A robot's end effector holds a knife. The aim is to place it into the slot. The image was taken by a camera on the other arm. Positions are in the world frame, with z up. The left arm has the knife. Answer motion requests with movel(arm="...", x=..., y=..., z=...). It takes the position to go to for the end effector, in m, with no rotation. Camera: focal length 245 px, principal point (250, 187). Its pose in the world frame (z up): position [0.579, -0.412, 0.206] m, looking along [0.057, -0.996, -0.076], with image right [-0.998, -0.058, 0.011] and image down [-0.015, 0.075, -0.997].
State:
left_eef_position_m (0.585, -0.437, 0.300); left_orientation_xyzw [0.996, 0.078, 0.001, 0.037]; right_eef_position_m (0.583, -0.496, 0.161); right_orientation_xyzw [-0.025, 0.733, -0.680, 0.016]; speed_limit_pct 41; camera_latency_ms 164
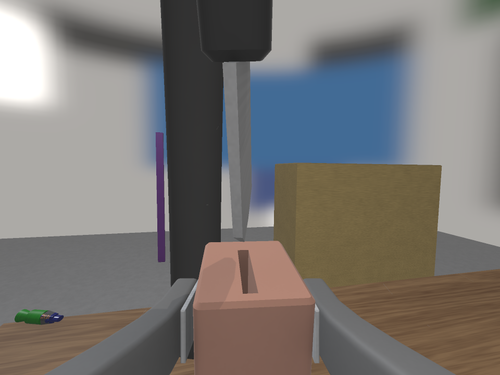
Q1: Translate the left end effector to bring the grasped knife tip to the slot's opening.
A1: movel(arm="left", x=0.585, y=-0.438, z=0.287)
